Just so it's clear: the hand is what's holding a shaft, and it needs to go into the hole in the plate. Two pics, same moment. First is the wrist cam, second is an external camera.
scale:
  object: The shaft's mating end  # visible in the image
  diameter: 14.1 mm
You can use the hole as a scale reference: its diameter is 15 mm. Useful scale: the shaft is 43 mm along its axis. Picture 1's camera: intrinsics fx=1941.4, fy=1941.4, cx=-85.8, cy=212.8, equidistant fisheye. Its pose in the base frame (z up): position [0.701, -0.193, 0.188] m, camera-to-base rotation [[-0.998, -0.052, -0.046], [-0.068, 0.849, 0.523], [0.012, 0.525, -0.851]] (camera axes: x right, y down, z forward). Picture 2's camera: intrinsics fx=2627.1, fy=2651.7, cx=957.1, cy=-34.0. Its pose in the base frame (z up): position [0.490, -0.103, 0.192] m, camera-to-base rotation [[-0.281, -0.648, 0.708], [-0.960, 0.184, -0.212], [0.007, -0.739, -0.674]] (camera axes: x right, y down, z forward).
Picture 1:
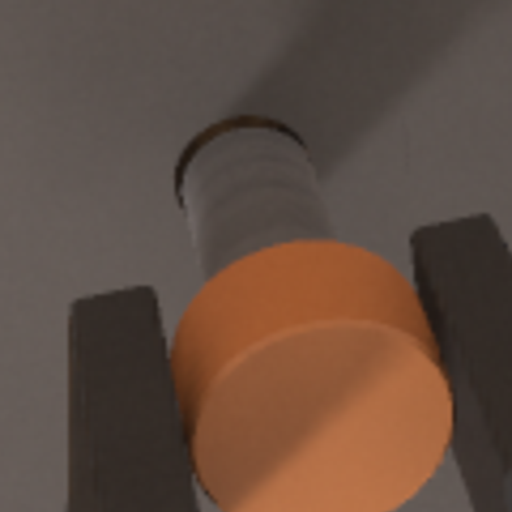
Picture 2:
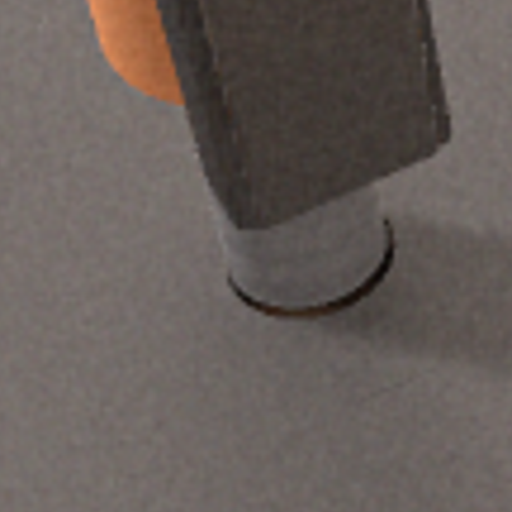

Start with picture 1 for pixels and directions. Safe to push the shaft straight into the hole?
Yes. It's lined up and straight, so push it straight in.
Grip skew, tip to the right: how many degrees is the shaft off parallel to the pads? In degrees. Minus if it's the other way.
0
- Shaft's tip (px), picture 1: (248, 185)
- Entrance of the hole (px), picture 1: (243, 177)
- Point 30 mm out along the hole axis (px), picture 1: (292, 341)
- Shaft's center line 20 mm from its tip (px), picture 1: (281, 291)
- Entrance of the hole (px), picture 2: (311, 254)
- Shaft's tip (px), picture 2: (307, 246)
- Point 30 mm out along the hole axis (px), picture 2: (253, 10)
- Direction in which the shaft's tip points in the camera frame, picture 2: [-0.01, 0.74, 0.68]
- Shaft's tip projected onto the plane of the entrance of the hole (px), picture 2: (309, 257)
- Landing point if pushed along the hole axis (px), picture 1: (246, 178)
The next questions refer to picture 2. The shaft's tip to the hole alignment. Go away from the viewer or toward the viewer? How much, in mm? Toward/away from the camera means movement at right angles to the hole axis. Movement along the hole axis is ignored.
Away, 0.3 mm
